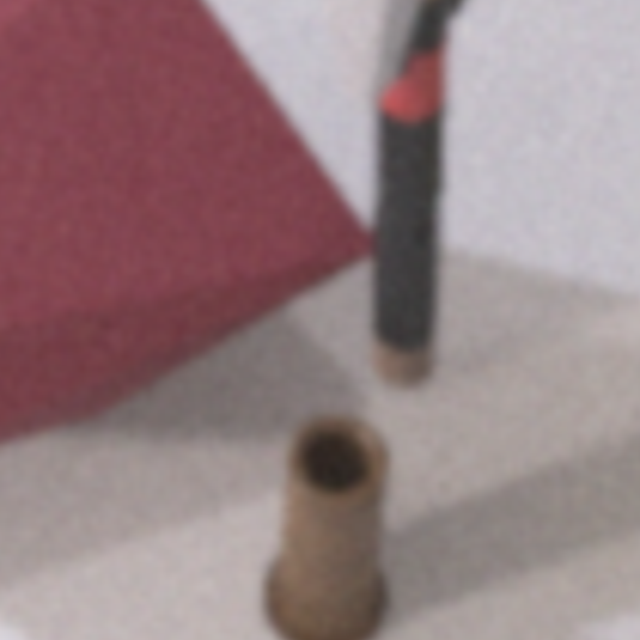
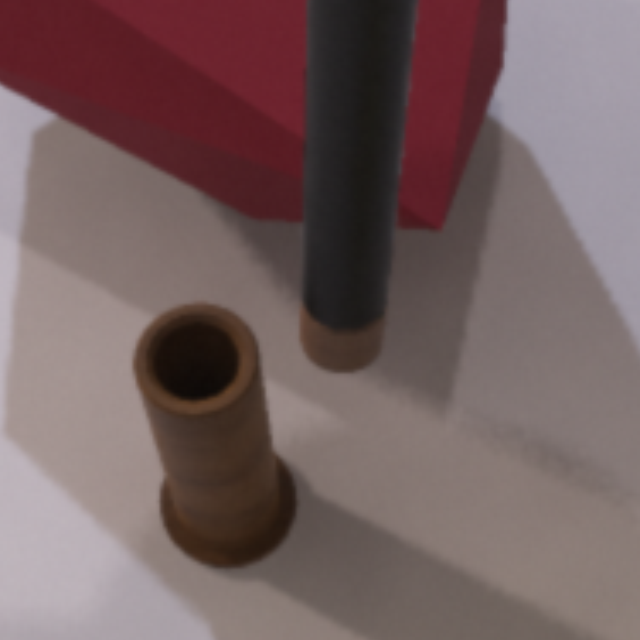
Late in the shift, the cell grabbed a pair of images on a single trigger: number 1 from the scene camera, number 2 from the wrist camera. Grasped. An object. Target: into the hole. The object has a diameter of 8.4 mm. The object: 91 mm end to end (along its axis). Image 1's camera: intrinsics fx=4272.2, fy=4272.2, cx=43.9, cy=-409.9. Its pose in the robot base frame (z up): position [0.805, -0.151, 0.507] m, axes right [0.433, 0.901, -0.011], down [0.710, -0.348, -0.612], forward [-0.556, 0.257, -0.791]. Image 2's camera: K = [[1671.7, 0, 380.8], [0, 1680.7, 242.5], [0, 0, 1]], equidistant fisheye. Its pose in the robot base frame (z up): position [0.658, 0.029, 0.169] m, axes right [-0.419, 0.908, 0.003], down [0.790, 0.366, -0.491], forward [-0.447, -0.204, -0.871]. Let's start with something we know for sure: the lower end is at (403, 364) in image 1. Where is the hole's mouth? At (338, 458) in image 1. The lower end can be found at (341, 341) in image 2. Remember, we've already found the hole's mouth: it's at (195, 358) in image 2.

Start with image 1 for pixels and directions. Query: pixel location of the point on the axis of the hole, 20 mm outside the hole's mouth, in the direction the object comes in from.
(345, 384)
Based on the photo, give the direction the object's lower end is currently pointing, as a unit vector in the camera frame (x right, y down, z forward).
[0.04, 0.68, 0.73]
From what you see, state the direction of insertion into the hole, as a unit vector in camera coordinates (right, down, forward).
[0.01, 0.61, 0.79]
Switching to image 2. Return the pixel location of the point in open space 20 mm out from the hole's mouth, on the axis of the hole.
(174, 262)
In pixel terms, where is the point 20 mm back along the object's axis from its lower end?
(348, 227)
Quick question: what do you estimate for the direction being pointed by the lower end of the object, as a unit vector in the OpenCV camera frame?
[-0.05, 0.56, 0.83]
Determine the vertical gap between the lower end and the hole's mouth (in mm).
1.8 mm
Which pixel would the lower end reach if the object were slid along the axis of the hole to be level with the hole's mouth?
(342, 349)
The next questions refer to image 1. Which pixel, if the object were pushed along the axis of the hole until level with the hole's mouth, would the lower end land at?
(402, 371)
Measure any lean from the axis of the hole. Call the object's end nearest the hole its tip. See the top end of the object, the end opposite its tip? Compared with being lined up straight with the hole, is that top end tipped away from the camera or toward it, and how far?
Away from the camera, 5 degrees.
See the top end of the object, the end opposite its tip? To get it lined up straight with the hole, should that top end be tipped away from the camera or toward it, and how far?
Toward the camera, 5 degrees.
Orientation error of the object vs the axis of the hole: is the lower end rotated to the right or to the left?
Right
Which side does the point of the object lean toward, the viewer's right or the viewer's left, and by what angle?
The viewer's right, 3°
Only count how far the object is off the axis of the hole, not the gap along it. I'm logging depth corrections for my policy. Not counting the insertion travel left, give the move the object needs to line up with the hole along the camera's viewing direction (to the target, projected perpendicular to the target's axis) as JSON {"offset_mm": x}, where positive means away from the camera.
{"offset_mm": -13.1}
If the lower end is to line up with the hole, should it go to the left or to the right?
Left
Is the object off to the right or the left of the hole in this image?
The right
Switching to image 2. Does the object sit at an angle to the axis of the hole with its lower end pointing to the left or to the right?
Left
